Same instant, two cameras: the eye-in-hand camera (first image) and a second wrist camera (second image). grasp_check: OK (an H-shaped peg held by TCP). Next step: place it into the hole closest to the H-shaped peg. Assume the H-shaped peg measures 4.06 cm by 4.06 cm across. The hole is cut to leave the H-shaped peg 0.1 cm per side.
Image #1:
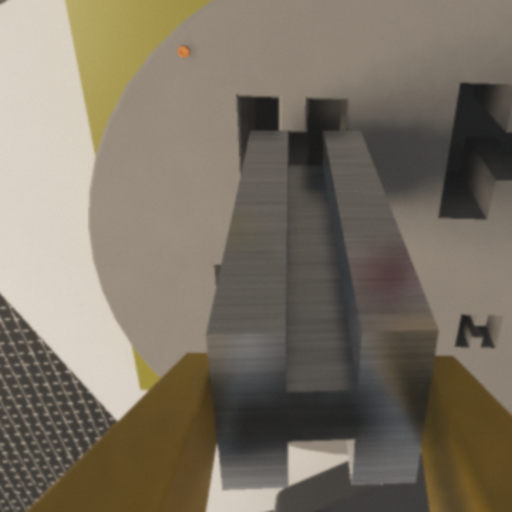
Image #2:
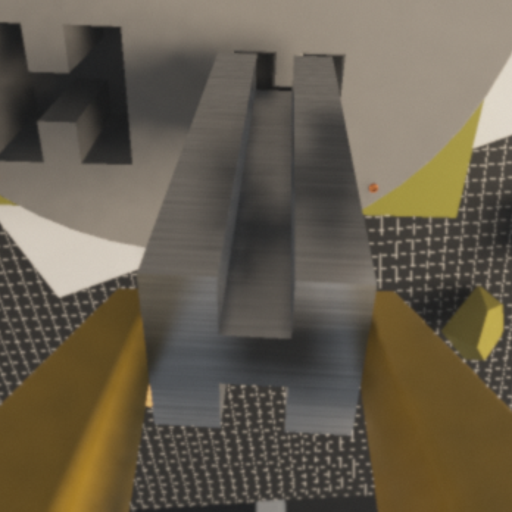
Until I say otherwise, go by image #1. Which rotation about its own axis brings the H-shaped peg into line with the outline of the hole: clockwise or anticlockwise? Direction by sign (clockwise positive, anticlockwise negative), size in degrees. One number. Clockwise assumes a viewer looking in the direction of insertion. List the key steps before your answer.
Across its tip, its midline runs from (252, 181) to (357, 181)
Matched to the hole, that would run from (252, 181) to (357, 182)
So it's rolled about 1° anticlockwise
Final answer: 1
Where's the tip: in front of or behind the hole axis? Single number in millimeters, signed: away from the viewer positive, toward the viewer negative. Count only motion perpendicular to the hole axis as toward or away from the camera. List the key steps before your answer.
Image #1: tip at (305, 181), hole at (293, 149)
Image #2: tip at (273, 107), hole at (285, 105)
Let g be the gap along the axis, d the offset away from image #1's camera, and s the offset to the right in image #1
s ≈ 6.2 mm
In image #1 it looks 11.4 mm out along the axis: 0.37 g + 0.93 d - 0.04 s = 11.4
In image #2 it looks 0.2 mm out along the axis: 0.38 g - 0.9 d - 0.23 s = 0.2
Solving: g = 17.5 mm, d = 5.6 mm
Final answer: 5.6
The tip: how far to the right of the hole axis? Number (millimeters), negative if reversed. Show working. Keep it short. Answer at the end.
Tip at (305, 181), hole at (293, 149)
Gap along the axis ≈ 17.6 mm
Pushed straight in, it lands at (306, 164)
Its miss has a component of 15.0 px to the right
Scale that way ≈ 2.43 px/mm
Offset = 15.0 / 2.43 = 6.2 mm
Final answer: 6.2
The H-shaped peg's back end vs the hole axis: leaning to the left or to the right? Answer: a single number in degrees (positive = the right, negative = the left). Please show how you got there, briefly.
Tip at (305, 181)
50 mm back along its center line: (310, 245)
If it were straight, that would be at (301, 250)
The difference has a component of 8.4 px to the right
At about 3.29 px/mm, that's 8.4 / 3.29 = 2.6 mm
Its back end leans asin(2.6 / 50) = 3° that way, so its tip points to the left
Final answer: 3
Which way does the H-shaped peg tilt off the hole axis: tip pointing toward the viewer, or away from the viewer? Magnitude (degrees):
2 deg away
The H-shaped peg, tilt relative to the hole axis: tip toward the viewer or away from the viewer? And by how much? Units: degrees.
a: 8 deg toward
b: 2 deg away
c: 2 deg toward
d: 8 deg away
b
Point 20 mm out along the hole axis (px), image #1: (290, 169)
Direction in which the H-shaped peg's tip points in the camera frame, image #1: [-0.06, -0.46, 0.88]
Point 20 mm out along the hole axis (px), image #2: (287, 125)
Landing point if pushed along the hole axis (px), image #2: (272, 90)
